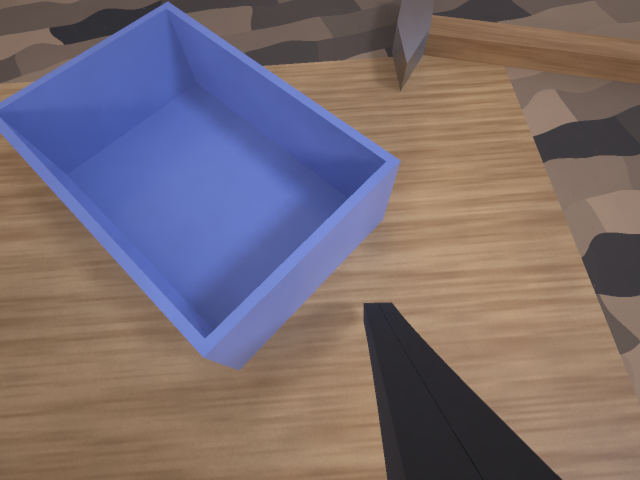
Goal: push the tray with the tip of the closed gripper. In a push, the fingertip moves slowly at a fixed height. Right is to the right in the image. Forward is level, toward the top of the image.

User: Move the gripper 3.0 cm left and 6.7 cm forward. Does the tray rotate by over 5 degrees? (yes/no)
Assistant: yes

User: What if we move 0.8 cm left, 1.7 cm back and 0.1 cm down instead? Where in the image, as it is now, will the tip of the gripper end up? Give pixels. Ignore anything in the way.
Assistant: (359, 352)

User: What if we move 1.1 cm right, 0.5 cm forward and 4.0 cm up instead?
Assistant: (426, 267)
